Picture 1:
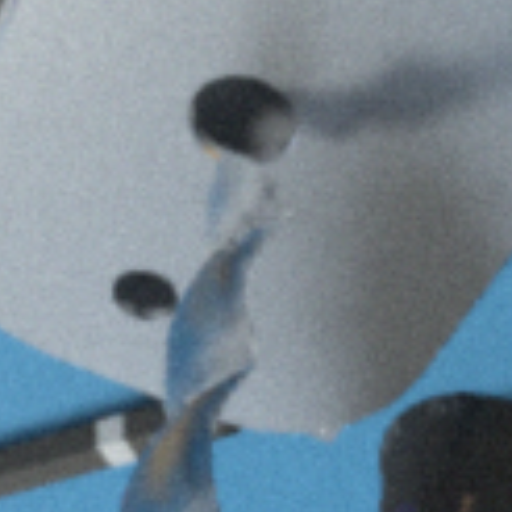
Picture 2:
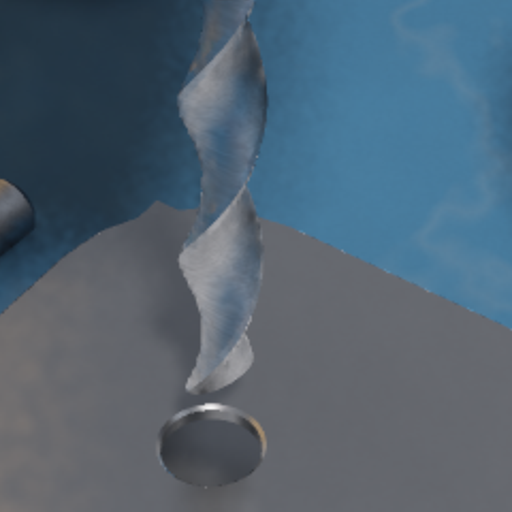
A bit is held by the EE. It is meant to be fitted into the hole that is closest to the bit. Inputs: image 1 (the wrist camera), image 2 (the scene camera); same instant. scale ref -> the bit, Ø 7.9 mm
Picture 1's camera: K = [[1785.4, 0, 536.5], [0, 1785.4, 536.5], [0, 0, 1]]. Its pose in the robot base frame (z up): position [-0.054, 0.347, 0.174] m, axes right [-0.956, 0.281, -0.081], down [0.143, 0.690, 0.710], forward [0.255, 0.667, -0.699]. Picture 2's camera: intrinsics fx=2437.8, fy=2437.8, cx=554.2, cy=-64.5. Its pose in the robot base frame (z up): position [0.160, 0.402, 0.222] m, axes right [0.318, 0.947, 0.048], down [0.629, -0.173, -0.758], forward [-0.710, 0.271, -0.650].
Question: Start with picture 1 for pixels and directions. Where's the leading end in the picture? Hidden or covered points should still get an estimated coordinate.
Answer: [254, 180]
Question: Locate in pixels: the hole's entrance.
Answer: [243, 122]
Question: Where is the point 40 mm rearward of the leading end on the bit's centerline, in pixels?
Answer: [177, 489]
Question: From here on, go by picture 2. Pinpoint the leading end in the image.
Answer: [220, 371]
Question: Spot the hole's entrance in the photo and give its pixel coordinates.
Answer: [211, 444]
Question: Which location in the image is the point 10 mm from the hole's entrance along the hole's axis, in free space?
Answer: [212, 372]
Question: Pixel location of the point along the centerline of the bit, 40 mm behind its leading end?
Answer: [222, 62]
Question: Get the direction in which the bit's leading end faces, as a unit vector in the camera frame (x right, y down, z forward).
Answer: [-0.09, 0.78, 0.62]
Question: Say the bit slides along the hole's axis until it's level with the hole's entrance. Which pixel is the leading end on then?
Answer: [218, 431]
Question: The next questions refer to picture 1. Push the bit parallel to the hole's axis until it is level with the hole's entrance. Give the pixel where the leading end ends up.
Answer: [262, 127]
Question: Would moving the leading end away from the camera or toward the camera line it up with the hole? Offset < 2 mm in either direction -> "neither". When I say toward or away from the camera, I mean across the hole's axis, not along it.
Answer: neither
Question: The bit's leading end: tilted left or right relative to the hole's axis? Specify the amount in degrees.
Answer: right, 3°
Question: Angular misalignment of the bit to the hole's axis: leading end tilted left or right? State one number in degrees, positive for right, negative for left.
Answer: +3
